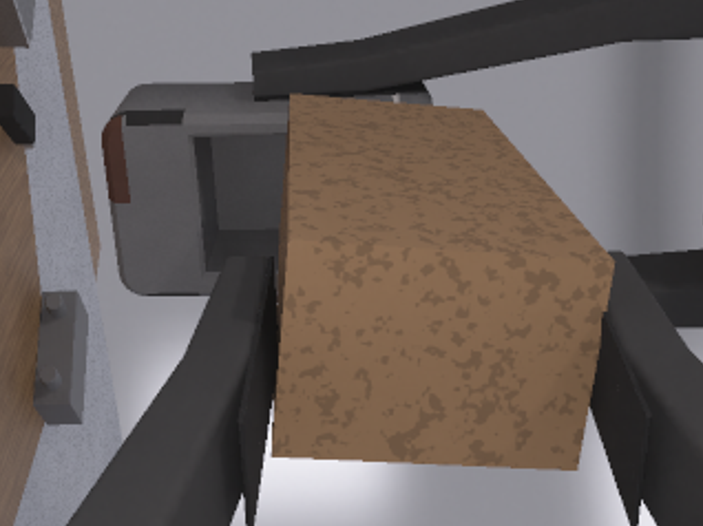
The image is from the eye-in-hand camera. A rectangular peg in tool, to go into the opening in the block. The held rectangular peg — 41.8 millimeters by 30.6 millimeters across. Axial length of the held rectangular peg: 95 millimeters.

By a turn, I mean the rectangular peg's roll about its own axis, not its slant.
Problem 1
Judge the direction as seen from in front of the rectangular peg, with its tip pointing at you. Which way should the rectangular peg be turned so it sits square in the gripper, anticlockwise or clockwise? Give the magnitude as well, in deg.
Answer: clockwise, 6°
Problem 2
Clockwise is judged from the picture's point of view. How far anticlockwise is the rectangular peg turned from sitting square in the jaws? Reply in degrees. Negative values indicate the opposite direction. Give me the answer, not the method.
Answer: -6
